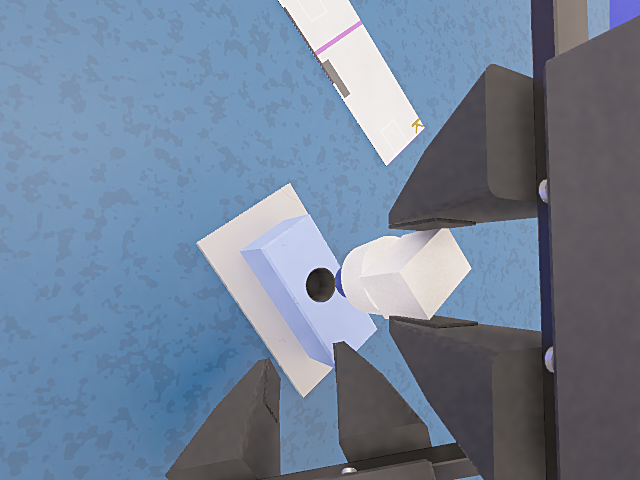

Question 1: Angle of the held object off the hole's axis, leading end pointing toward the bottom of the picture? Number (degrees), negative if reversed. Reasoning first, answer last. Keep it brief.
Leading end at (348, 281)
50 mm back along its center line: (436, 270)
If it were straight, that would be at (437, 286)
The difference has a component of 16.3 px toward the top of the picture
At about 3.14 px/mm, that's 16.3 / 3.14 = 5.2 mm
Its back end leans asin(5.2 / 50) = 6° that way, so its leading end points toward the bottom of the picture
Final answer: 6

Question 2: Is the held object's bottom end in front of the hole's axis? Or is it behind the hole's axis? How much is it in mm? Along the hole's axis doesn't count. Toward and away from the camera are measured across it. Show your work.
Leading end at (348, 281), hole at (321, 284)
Gap along the axis ≈ 25.1 mm
Pushed straight in, it lands at (318, 280)
Its miss has a component of 2.7 px toward the viewer
Scale that way ≈ 1.76 px/mm
Offset = 2.7 / 1.76 = 1.5 mm
Final answer: in front, 1.5 mm

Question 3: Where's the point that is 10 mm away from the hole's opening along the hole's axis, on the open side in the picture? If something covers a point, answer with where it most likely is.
(332, 285)
